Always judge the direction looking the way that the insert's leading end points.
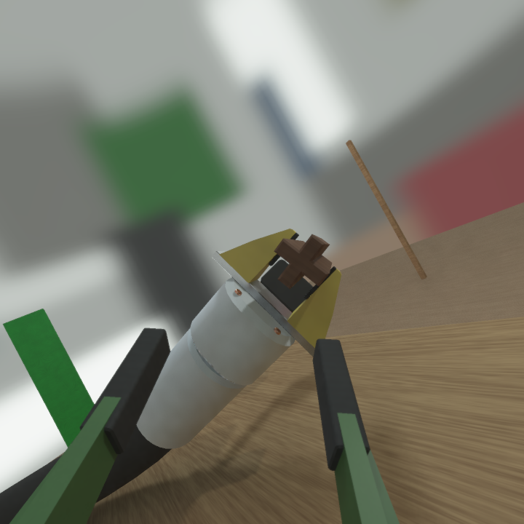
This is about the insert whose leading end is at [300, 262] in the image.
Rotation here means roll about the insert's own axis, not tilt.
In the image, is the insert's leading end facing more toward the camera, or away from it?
Toward
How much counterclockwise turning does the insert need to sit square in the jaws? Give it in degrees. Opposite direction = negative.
5
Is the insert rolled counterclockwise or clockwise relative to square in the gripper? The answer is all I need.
Clockwise
